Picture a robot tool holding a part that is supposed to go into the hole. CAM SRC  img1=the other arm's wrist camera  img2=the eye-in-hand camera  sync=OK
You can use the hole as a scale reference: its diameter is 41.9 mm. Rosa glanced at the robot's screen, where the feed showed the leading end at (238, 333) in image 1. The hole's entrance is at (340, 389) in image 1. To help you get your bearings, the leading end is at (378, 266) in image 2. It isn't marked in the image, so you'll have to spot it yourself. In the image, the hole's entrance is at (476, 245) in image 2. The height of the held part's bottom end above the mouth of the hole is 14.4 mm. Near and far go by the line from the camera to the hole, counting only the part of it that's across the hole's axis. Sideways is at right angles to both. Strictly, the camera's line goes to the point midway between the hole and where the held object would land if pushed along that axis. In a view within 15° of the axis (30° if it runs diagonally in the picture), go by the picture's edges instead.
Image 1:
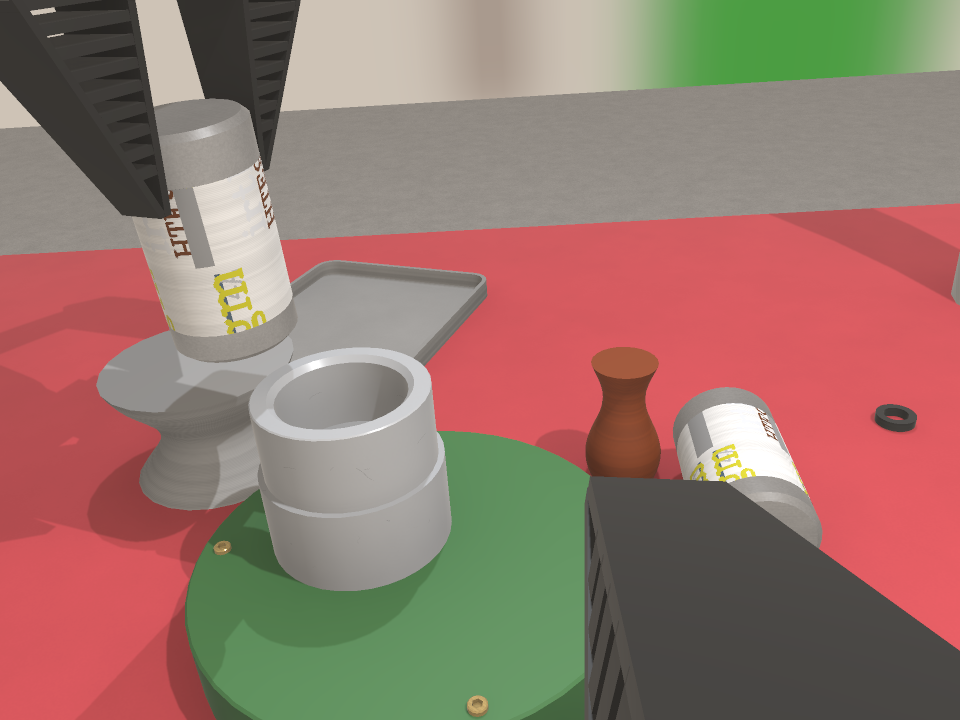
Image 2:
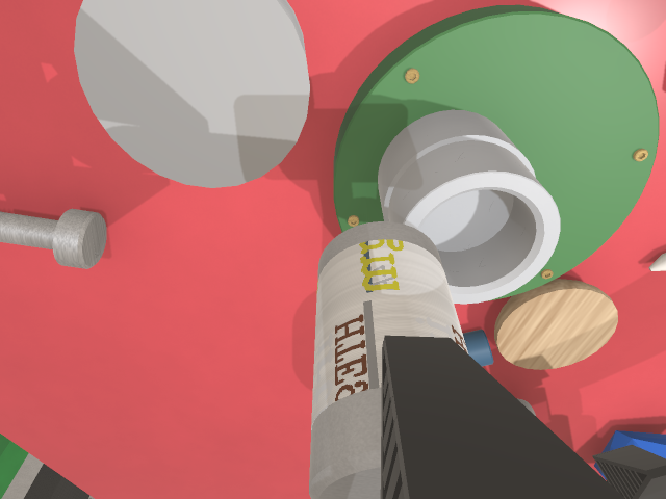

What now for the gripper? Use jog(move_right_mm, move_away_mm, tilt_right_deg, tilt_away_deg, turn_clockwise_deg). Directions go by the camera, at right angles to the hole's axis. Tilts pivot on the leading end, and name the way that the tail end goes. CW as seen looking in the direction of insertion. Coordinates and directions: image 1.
jog(27.6, -23.0, 2, 4, 0)
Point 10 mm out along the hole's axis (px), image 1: (336, 360)
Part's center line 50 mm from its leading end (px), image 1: (196, 183)
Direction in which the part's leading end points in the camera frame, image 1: [0.09, 0.84, 0.53]
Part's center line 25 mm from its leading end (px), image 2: (385, 326)
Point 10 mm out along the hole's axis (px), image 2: (484, 262)
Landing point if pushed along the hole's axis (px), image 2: (374, 241)
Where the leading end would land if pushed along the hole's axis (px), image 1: (247, 372)
